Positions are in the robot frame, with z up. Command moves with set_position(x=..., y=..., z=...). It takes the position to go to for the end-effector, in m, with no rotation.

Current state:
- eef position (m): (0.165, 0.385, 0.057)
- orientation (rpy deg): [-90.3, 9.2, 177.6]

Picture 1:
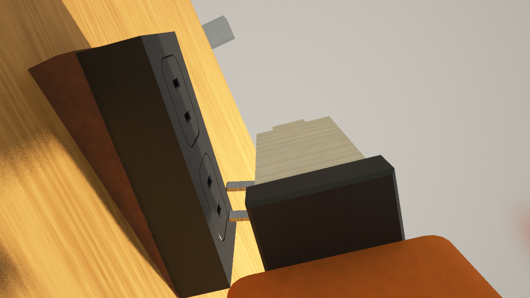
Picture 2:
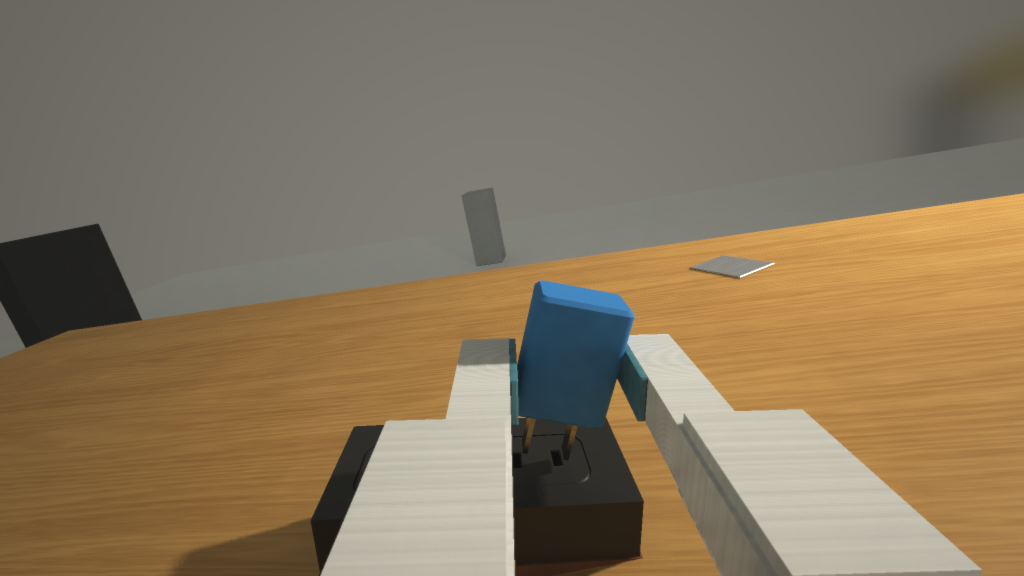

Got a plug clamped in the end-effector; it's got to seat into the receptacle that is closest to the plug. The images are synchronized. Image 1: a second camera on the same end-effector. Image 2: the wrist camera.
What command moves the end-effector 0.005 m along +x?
set_position(x=0.170, y=0.385, z=0.057)
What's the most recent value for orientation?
[-90.3, 9.2, 177.6]
